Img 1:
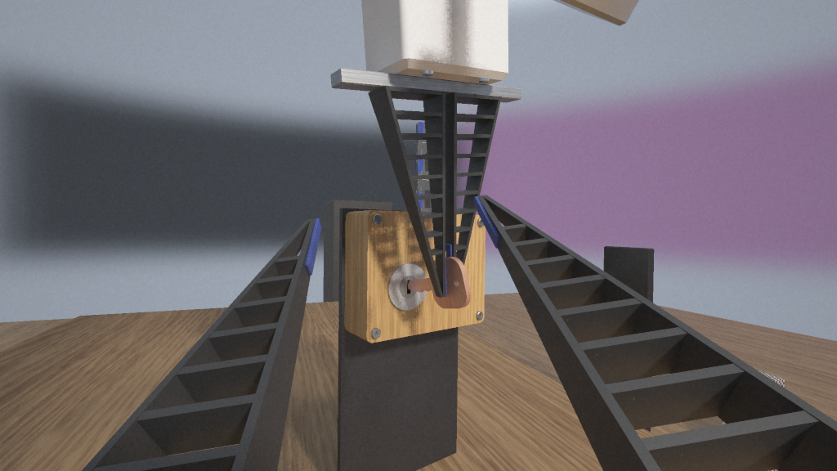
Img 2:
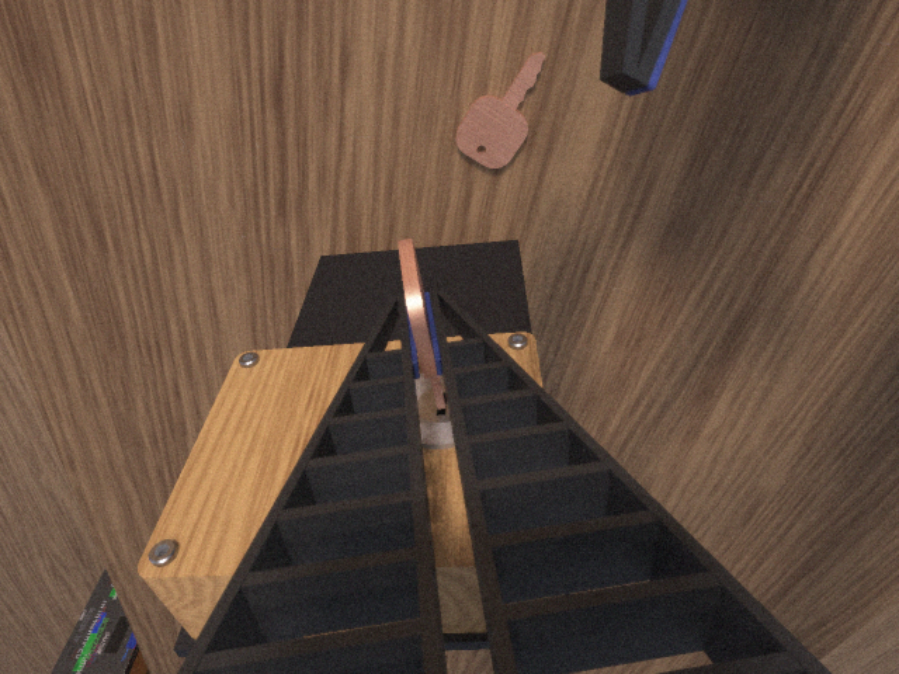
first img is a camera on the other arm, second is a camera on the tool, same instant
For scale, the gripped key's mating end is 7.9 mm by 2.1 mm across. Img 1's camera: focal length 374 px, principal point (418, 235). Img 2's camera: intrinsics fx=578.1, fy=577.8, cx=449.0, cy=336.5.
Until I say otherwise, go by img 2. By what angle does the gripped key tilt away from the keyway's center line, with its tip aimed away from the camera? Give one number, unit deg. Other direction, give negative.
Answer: +10.2
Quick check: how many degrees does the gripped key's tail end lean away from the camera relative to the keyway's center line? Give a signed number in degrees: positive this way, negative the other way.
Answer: -10.2
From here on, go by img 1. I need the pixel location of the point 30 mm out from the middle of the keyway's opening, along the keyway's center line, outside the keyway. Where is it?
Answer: (439, 294)
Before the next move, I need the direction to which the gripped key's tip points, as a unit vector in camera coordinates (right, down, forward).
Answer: [-0.59, 0.16, 0.79]
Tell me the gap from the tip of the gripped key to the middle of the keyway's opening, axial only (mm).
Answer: 0
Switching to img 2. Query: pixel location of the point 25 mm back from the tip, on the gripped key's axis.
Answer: (427, 343)
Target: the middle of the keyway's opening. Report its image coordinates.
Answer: (441, 403)
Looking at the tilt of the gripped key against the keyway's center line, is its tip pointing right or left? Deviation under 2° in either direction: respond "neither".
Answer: right
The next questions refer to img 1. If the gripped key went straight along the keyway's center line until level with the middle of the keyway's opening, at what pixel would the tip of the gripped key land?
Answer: (409, 286)
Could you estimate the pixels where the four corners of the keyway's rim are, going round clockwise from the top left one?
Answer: (407, 280), (410, 280), (410, 293), (407, 294)
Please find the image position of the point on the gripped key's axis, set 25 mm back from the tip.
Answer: (434, 284)
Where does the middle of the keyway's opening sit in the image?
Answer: (408, 287)
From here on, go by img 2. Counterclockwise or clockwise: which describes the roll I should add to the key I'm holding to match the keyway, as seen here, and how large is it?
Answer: Clockwise, 8.3°.
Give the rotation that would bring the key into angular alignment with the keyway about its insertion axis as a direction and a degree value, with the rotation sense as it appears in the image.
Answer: clockwise 8.3 deg
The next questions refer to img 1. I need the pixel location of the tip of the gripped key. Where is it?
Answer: (409, 286)
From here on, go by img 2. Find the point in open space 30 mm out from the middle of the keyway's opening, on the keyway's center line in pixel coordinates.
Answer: (427, 315)
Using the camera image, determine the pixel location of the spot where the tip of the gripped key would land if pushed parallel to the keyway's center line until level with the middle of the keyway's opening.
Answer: (441, 404)
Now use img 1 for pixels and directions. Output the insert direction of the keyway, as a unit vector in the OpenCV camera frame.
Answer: [-0.58, -0.02, 0.81]
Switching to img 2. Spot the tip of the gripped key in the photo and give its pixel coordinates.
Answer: (441, 403)
